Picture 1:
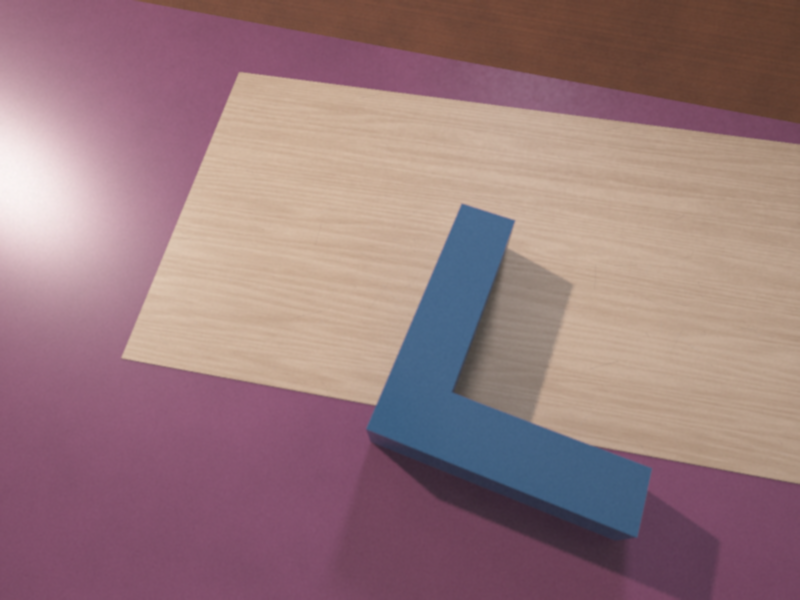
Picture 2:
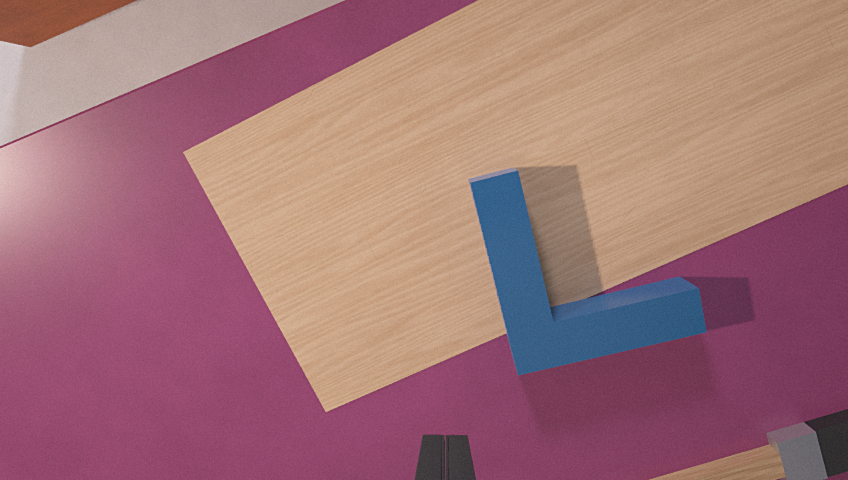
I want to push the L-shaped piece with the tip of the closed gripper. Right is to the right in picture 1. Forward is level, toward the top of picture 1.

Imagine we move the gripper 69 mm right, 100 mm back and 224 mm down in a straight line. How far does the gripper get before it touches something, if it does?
About 217 mm
